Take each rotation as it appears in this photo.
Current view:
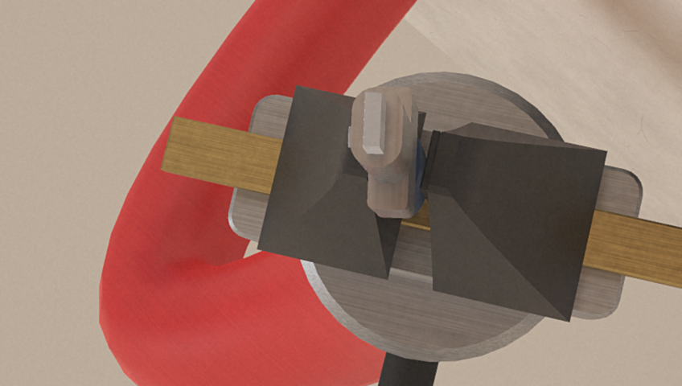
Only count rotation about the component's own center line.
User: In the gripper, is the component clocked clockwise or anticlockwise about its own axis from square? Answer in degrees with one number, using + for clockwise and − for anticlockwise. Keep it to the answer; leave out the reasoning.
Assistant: -11
